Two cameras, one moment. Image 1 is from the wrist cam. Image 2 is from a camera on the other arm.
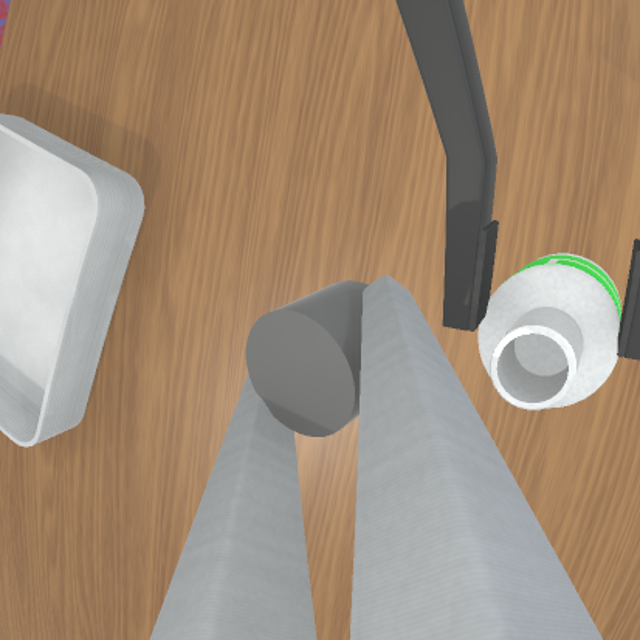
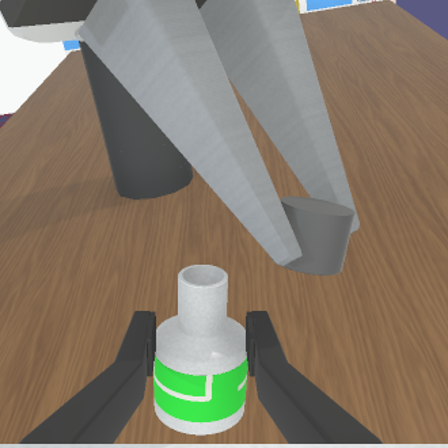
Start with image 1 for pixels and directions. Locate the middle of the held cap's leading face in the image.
[359, 338]
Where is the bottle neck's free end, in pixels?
[532, 368]
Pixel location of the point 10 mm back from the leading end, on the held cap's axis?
[315, 364]
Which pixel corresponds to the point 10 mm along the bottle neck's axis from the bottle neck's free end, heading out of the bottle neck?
[519, 392]
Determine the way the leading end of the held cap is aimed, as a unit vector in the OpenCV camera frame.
[0.59, -0.12, 0.80]
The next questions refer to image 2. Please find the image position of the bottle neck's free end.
[203, 275]
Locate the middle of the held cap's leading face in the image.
[305, 263]
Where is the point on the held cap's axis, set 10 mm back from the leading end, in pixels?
[314, 222]
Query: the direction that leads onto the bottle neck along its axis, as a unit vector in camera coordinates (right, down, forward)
[-0.02, 0.88, 0.48]
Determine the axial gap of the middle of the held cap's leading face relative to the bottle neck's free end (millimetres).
3.8 mm
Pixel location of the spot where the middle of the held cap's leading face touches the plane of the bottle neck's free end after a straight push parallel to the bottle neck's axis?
[304, 277]
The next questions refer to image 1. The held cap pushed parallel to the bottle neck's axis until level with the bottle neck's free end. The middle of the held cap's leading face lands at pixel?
[370, 332]
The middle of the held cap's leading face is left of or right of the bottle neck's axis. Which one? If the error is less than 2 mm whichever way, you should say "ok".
Left
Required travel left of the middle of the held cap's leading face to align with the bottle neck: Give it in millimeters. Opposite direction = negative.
-23.6
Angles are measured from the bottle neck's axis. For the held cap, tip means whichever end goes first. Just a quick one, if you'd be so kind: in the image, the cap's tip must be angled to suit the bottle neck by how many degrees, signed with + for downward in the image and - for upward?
+8°
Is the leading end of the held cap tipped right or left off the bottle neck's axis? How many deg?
Right, 8°
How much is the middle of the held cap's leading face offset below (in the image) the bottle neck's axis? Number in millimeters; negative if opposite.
-3.2
